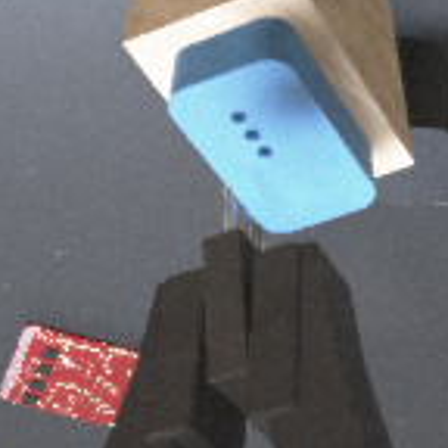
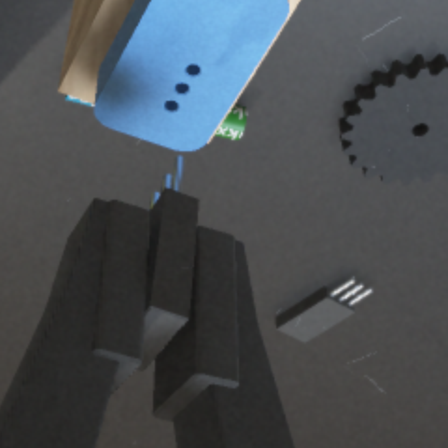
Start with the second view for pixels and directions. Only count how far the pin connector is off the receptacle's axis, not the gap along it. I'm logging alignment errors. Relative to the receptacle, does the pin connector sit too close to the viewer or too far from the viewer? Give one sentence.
It sits too far from the viewer.

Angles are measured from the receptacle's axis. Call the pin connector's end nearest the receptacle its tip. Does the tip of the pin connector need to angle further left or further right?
Further left

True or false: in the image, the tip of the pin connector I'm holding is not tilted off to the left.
True

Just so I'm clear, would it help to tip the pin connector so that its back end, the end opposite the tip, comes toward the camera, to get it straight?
No

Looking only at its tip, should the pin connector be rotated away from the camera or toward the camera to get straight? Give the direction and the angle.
Toward the camera, 2.3°

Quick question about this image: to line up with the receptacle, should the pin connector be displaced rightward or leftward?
It should be displaced rightward.

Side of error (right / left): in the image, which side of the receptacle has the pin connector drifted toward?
Left
